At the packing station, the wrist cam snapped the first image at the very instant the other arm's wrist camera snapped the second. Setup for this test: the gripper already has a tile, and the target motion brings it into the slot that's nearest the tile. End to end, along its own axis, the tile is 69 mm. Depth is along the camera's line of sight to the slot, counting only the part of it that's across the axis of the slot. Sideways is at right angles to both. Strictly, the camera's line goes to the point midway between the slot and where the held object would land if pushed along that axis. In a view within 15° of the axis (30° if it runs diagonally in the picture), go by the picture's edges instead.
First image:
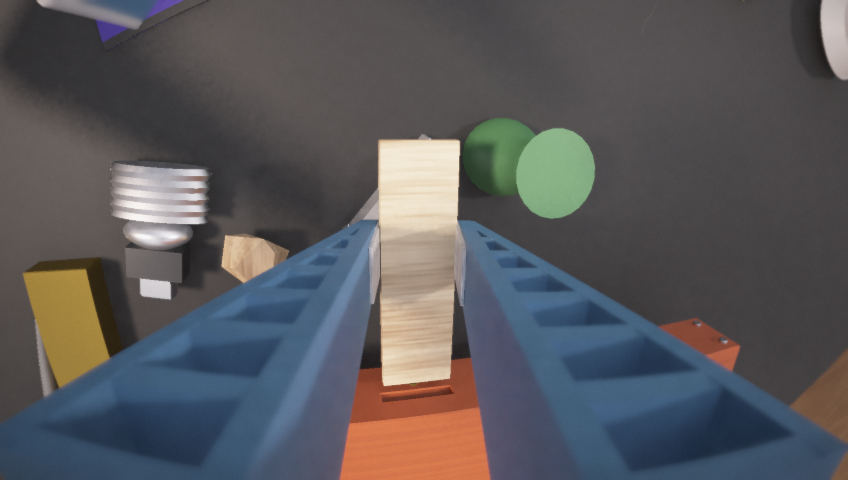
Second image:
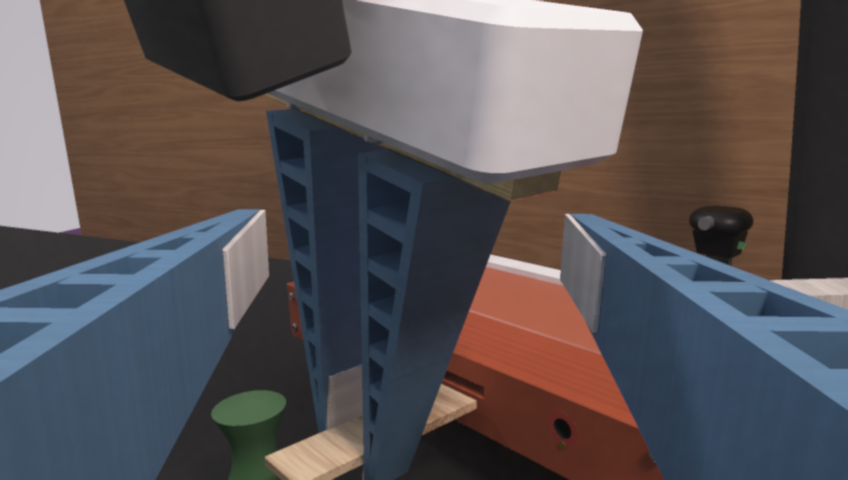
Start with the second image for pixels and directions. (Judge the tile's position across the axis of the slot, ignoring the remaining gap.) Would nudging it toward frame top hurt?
No
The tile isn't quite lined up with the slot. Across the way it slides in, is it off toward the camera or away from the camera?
away
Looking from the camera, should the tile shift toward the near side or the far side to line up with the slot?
Near side
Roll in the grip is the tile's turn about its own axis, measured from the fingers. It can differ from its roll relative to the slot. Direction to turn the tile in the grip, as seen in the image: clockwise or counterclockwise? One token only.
clockwise
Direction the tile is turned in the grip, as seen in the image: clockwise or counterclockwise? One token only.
counterclockwise
